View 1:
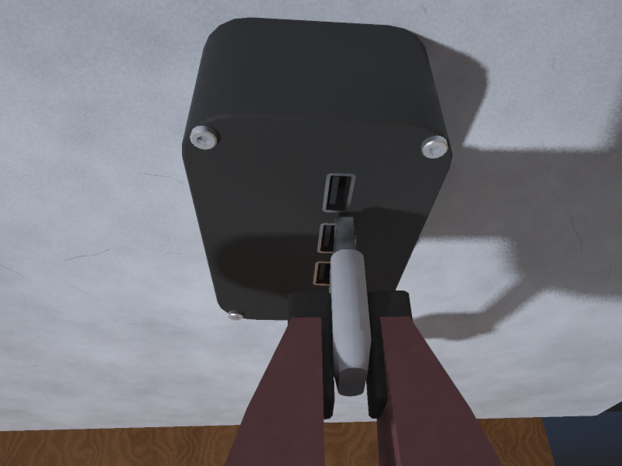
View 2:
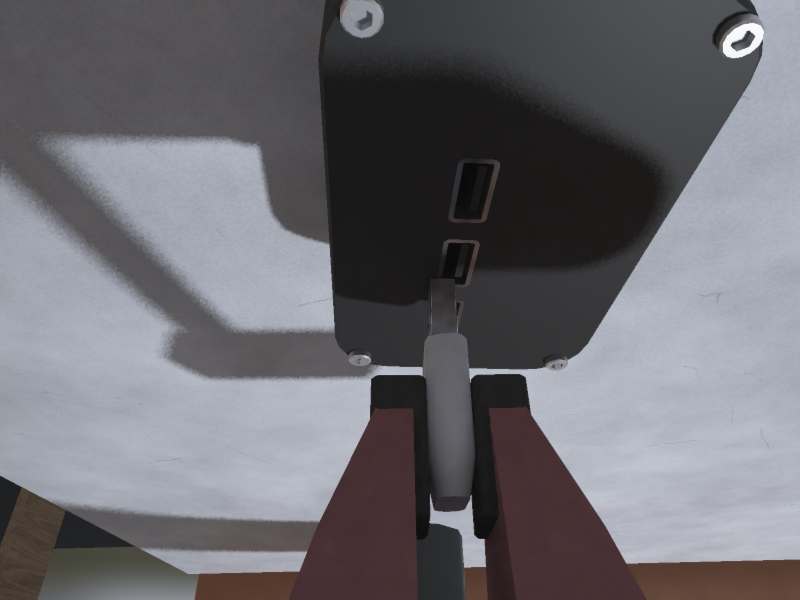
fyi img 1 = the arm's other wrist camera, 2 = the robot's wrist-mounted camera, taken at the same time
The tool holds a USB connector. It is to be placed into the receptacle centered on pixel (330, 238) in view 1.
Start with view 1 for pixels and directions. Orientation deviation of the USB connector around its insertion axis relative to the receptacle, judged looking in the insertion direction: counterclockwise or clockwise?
counterclockwise
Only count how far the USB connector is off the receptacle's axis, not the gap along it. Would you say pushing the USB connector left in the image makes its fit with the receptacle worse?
No
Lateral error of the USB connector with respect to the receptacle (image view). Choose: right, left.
Right
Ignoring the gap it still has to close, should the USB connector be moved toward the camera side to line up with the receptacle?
No
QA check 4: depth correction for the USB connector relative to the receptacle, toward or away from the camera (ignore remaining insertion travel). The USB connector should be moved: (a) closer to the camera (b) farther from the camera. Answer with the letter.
b
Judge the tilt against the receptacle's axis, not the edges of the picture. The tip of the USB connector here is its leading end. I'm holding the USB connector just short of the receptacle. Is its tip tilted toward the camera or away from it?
Away from the camera.
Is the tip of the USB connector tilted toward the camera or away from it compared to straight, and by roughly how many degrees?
Away from the camera, 6°
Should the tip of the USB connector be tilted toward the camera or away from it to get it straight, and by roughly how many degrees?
Toward the camera, 6°
